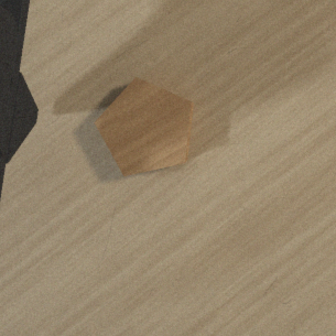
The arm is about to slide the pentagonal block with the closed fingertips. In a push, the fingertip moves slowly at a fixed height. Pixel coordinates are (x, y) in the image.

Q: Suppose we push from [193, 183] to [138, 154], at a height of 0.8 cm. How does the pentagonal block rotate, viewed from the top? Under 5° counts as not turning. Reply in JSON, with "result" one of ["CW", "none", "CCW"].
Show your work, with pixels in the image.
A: In the image, it goes mostly left.
The center of mass is at [148, 127].
The push's line passes below the center of mass.
Pushing left, below the center of mass, turns it clockwise.
Answer: {"result": "CW"}
